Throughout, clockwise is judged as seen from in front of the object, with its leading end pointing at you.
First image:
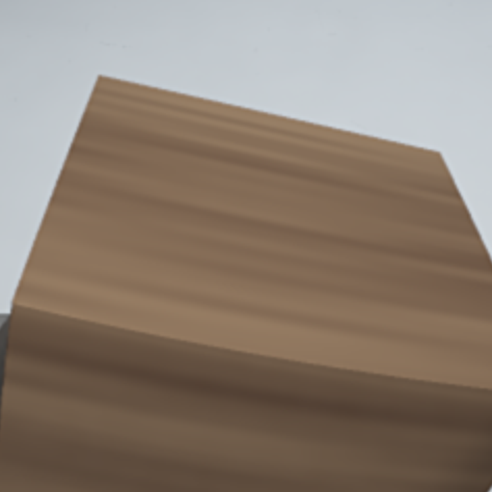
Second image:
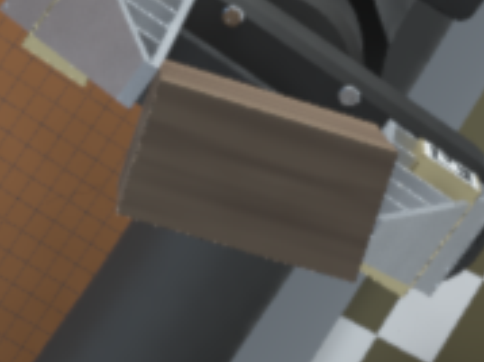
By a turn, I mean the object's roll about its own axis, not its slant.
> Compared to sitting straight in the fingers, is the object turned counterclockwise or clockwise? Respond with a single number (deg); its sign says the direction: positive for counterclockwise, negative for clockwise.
17
